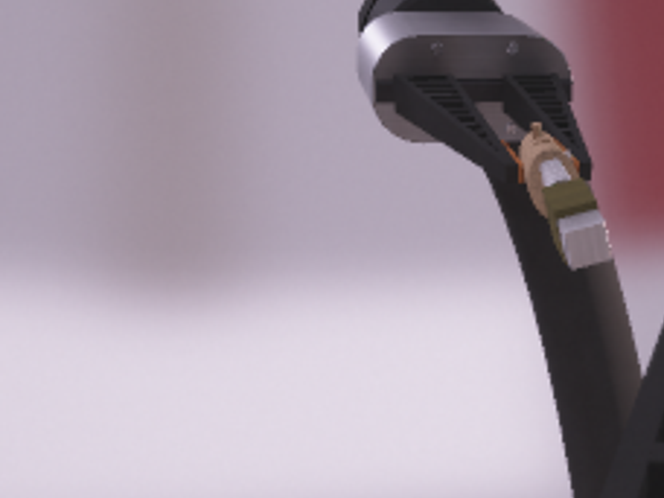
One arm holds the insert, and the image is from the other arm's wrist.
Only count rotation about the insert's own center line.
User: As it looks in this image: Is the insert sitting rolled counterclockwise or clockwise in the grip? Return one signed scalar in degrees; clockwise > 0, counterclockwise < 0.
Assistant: -15

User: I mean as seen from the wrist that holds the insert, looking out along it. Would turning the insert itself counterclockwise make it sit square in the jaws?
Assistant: Yes

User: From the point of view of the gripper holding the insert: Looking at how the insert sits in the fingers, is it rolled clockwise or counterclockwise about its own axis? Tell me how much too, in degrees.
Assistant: Clockwise, 15 degrees
